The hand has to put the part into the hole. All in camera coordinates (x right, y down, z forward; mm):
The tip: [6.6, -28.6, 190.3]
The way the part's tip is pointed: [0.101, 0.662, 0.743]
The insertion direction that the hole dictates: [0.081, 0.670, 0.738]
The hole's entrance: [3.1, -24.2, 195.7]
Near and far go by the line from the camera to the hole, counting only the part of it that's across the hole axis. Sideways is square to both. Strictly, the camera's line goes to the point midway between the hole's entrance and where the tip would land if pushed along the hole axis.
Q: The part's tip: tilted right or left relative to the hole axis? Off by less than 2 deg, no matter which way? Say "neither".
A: neither
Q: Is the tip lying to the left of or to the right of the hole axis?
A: right
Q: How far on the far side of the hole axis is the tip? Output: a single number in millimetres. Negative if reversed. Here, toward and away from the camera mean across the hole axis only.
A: -0.5
